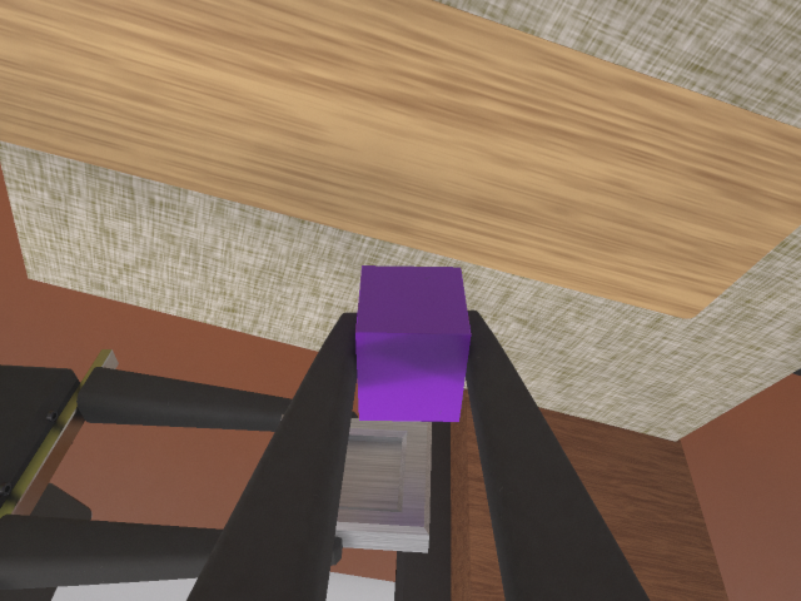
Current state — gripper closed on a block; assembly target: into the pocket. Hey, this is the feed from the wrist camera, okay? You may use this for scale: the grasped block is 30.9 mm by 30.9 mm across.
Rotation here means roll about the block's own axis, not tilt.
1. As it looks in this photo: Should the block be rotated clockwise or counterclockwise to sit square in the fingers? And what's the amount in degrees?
0 deg

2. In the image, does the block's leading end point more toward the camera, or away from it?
Away
